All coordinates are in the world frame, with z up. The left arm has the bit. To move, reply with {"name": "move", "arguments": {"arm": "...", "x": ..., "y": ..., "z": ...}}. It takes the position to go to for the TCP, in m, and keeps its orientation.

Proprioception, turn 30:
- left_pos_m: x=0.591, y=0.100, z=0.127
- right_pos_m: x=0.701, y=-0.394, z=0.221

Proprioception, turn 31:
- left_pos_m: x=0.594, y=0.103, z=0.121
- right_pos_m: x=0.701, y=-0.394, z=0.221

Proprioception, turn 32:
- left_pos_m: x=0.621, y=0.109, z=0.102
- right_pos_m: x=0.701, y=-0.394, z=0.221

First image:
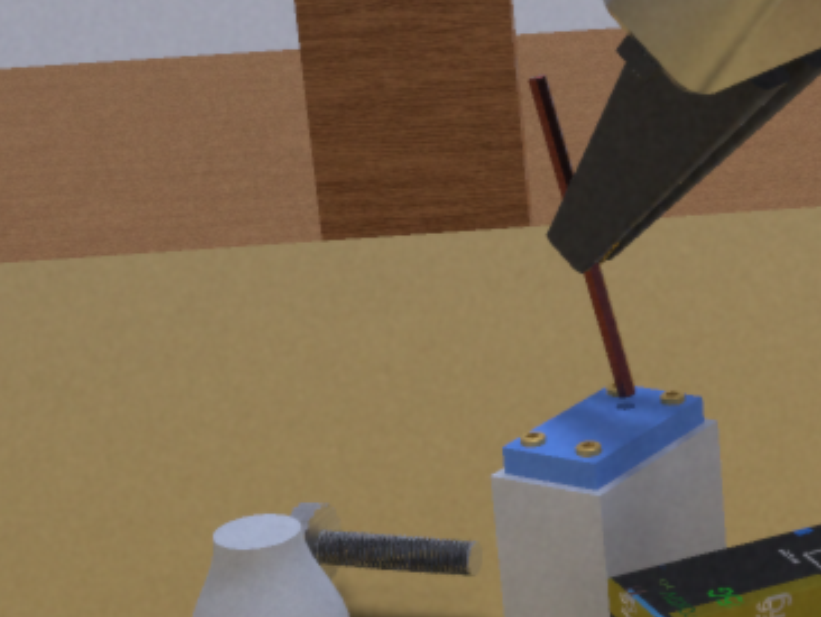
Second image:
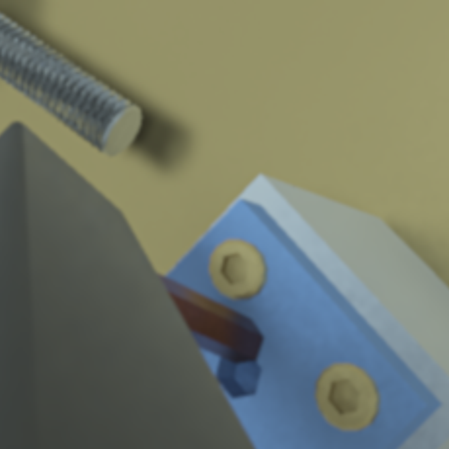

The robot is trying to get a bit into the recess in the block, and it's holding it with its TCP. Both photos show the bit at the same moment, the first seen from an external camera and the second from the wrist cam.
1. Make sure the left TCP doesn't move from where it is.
{"name": "move", "arguments": {"arm": "left", "x": 0.621, "y": 0.109, "z": 0.102}}
